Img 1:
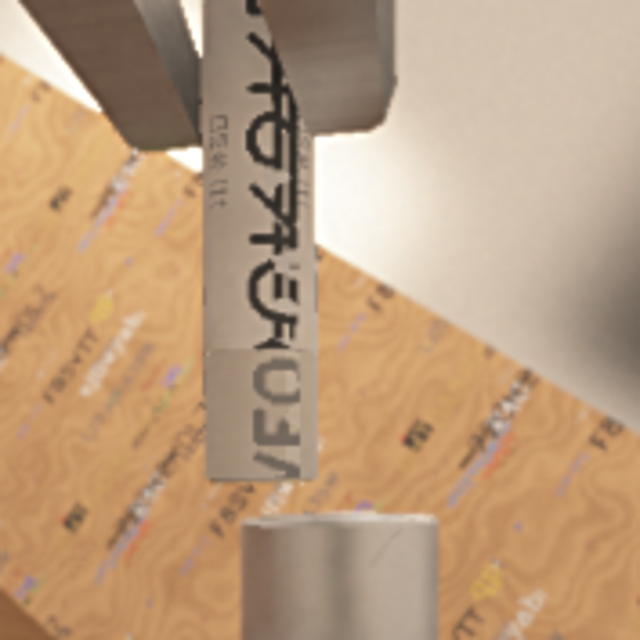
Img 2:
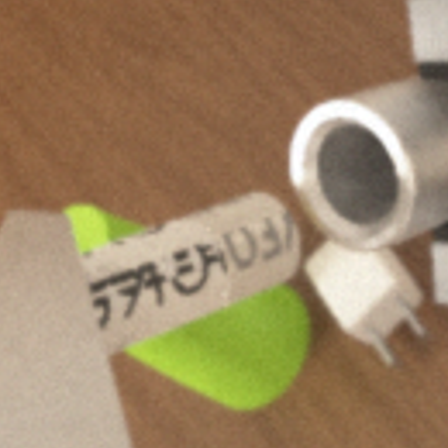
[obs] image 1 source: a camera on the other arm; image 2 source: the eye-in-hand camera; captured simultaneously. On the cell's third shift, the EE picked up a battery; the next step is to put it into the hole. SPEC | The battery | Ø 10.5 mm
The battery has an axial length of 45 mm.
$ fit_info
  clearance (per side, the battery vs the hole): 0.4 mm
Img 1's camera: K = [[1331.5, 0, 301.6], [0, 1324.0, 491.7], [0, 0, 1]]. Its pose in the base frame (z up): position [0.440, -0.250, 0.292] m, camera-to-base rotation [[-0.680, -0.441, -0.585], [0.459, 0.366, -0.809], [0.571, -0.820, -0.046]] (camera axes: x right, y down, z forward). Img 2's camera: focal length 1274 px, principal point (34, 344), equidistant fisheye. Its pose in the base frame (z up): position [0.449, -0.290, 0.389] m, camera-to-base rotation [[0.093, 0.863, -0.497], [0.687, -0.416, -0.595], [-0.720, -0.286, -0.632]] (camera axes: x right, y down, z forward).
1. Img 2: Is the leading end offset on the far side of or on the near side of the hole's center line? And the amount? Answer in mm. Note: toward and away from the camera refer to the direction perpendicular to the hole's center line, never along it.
far side, 12.1 mm
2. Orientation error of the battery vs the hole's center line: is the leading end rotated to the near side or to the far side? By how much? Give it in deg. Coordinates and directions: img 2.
0°
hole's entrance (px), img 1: (339, 517)
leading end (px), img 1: (261, 482)
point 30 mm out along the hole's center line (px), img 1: (337, 159)
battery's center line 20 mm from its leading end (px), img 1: (259, 264)
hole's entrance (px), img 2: (349, 177)
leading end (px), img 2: (267, 237)
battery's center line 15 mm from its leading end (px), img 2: (171, 274)
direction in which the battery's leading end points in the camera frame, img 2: [0.78, -0.31, 0.54]
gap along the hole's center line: 2.8 mm
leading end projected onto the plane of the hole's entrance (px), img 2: (283, 231)
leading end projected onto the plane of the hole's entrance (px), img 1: (261, 512)
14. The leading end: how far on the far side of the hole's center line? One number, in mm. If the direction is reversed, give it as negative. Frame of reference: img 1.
10.5
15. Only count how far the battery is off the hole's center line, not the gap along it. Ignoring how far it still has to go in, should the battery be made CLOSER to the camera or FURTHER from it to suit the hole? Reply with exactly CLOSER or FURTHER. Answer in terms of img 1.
CLOSER
